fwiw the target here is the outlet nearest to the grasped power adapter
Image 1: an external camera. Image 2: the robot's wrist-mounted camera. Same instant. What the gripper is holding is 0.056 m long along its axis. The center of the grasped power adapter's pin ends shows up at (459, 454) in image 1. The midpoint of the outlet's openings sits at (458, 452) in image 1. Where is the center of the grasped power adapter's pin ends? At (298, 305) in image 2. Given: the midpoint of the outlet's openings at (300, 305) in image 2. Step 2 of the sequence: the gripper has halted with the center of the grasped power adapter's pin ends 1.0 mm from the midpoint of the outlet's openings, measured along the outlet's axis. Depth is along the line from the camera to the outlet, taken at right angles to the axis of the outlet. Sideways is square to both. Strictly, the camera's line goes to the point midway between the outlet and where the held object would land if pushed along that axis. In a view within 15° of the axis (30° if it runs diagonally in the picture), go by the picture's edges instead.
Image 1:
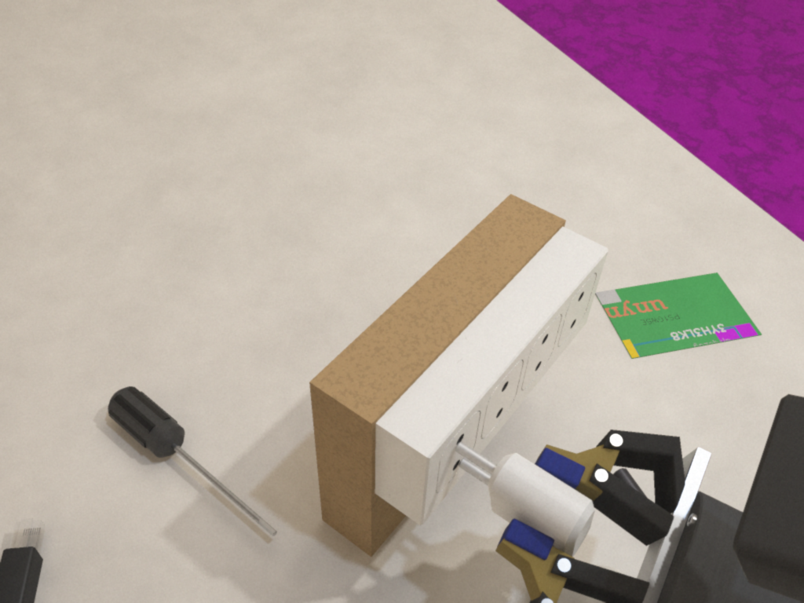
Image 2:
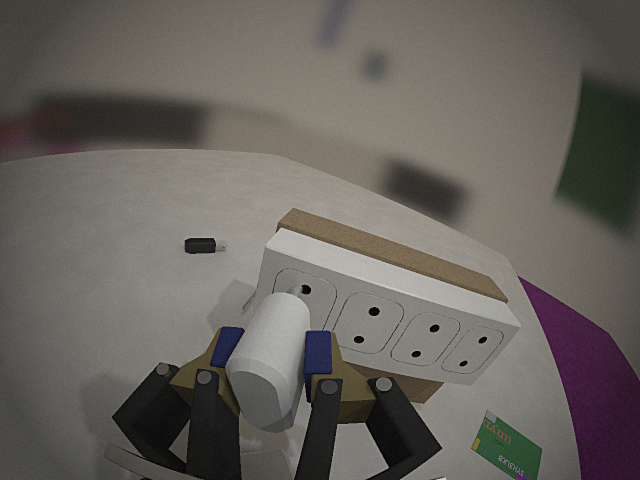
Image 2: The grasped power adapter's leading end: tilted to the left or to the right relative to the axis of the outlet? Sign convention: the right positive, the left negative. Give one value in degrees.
0
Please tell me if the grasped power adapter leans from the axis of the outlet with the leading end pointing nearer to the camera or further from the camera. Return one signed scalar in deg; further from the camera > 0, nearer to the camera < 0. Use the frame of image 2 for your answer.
0
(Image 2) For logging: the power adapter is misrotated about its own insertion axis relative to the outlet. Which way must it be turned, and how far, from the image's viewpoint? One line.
clockwise 16 degrees
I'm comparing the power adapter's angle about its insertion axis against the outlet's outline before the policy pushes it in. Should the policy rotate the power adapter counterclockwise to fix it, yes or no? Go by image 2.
No.
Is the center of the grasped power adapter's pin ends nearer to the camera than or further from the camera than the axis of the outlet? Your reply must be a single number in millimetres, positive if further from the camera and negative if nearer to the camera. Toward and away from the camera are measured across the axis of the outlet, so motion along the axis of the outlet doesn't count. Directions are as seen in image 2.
-0.7
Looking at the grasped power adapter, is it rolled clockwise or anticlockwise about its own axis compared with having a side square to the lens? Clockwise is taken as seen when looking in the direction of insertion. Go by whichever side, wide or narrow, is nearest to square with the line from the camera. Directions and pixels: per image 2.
anticlockwise
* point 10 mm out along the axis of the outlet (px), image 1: (479, 466)
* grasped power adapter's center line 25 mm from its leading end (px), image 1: (512, 488)
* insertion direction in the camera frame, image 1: [-0.80, -0.46, 0.39]
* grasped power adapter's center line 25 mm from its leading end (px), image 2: (284, 341)
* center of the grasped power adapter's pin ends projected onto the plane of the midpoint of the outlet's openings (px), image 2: (299, 303)
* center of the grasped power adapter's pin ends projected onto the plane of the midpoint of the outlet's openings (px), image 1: (457, 452)
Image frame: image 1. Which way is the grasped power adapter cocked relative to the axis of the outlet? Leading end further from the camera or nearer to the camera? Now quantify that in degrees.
0°
